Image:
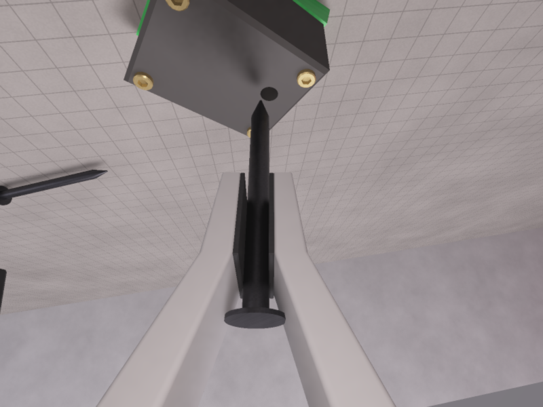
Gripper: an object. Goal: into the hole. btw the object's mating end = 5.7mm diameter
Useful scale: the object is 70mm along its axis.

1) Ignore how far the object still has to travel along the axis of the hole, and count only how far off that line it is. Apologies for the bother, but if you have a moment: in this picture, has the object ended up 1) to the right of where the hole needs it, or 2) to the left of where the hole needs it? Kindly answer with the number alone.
2
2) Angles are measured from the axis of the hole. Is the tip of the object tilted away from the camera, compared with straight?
Yes
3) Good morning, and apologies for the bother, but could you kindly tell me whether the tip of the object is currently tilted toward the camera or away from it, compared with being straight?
Away
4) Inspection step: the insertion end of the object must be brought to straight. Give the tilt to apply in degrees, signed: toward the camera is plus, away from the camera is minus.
6°
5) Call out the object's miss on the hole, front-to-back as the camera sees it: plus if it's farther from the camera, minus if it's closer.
-2.1 mm
